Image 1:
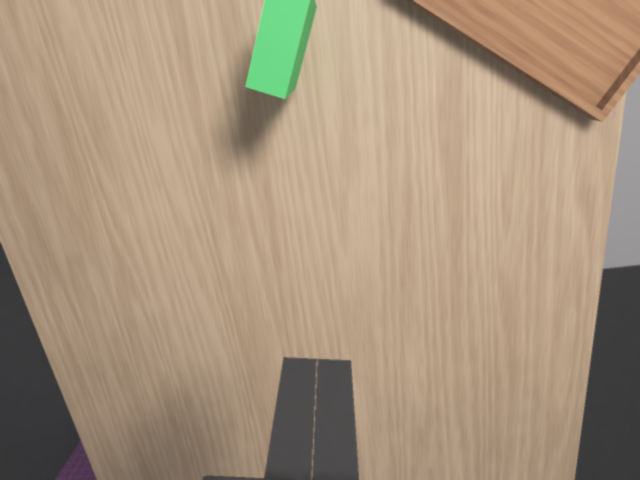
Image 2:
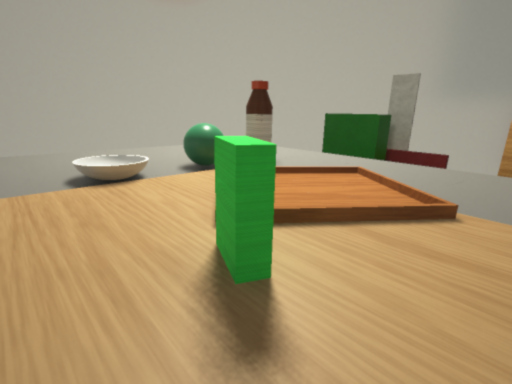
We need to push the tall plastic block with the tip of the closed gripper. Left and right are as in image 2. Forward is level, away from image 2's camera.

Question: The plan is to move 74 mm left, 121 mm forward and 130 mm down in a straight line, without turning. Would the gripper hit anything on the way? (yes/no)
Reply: no
